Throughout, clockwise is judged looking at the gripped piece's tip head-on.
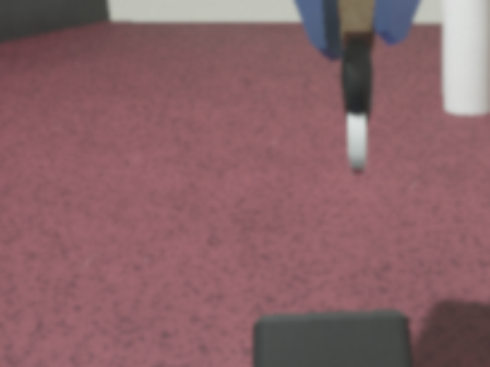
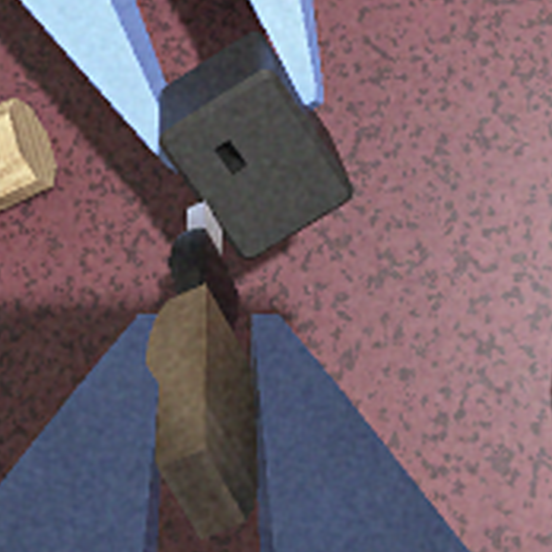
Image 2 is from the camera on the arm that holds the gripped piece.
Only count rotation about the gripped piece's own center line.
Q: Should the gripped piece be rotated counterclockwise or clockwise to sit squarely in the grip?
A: Counterclockwise
